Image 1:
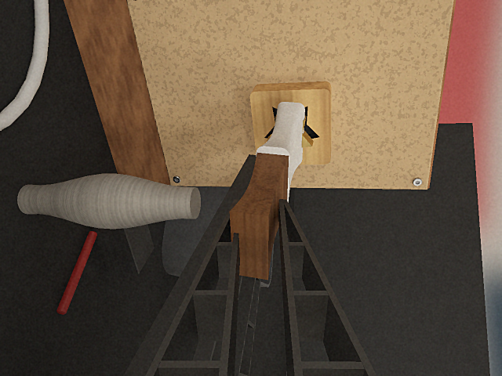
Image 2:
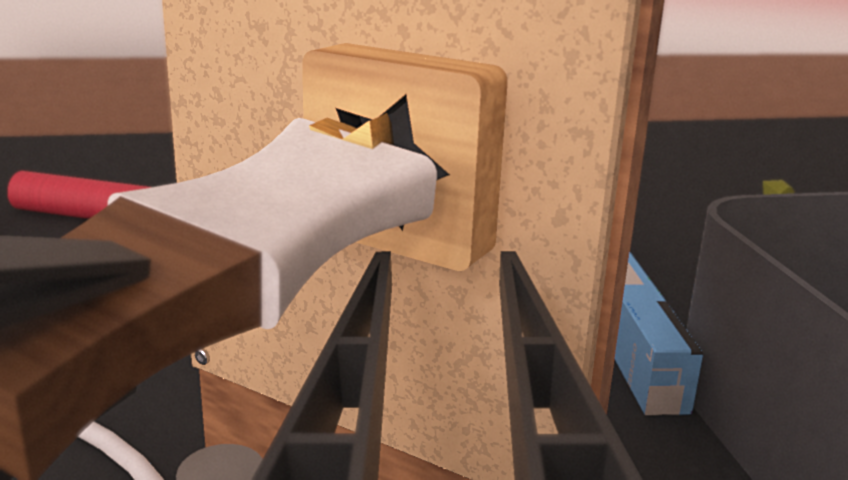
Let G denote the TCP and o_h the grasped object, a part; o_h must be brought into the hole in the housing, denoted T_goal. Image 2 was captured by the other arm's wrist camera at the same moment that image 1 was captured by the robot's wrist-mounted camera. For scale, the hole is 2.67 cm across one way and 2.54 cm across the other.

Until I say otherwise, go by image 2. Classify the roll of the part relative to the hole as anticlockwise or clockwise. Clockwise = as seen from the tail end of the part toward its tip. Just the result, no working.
clockwise

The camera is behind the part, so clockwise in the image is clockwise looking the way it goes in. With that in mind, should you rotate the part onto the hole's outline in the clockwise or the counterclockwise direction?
Rotate it in the counterclockwise direction.

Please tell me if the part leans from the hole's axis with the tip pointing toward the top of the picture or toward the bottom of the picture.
up

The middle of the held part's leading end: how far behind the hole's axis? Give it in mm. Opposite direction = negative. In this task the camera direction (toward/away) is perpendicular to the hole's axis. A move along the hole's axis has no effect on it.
0
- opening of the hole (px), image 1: (291, 129)
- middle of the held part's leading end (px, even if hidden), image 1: (292, 128)
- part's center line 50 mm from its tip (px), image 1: (271, 186)
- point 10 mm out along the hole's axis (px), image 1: (288, 138)
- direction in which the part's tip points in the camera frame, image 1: [0.23, -0.54, 0.81]
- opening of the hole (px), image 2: (384, 160)
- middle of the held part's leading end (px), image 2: (377, 157)
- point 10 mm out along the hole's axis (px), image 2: (353, 174)
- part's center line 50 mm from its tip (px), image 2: (181, 263)
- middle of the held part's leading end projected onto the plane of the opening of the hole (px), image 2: (381, 156)
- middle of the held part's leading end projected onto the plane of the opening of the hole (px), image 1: (292, 127)
